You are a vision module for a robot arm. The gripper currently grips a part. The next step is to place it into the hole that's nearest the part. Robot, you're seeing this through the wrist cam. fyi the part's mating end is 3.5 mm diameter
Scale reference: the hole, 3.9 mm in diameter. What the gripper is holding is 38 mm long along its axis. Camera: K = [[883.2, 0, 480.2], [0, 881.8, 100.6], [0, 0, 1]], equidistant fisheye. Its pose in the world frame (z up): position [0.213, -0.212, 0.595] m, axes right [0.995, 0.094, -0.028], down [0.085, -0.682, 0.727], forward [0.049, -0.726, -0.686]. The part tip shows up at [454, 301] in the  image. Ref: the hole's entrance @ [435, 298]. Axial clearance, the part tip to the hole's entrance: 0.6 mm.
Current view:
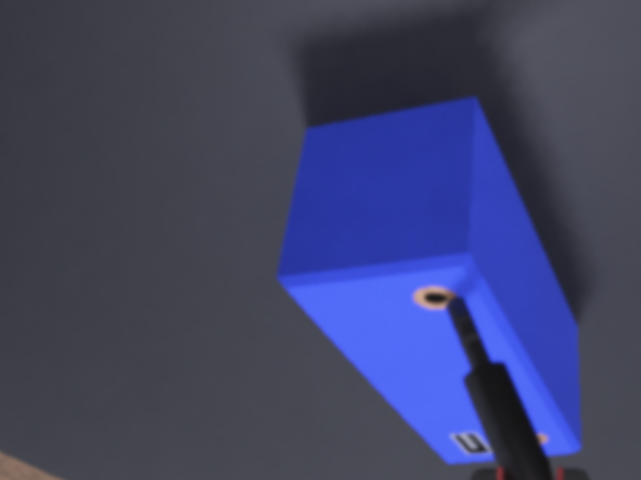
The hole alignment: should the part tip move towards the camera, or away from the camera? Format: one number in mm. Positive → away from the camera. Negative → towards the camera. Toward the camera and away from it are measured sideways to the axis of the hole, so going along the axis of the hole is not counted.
0.4
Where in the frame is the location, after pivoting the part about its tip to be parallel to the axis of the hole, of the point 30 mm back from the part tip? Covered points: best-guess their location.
[445, 478]
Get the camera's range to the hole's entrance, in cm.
14.3 cm
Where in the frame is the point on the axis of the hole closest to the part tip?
[435, 301]
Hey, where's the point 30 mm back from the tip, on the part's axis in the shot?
[523, 464]
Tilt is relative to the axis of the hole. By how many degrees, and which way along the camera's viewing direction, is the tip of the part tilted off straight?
3° away from the camera
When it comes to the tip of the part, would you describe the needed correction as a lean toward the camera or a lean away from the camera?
Toward
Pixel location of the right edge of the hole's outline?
[447, 298]
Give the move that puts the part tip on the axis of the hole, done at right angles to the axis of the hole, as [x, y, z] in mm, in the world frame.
[-3.0, -0.5, 0.0]
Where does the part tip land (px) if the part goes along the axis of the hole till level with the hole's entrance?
[454, 297]
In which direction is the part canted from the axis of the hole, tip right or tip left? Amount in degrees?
Left, 22°
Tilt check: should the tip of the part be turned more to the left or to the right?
right
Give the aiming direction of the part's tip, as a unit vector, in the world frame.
[-0.37, -0.06, -0.93]
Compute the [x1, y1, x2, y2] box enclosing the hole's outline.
[423, 291, 447, 304]
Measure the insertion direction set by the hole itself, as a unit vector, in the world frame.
[0.00, 0.00, -1.00]
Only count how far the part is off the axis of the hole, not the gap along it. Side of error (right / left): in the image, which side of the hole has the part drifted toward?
Right
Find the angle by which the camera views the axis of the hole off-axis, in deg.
60°
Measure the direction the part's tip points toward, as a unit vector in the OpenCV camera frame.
[-0.35, -0.67, 0.66]
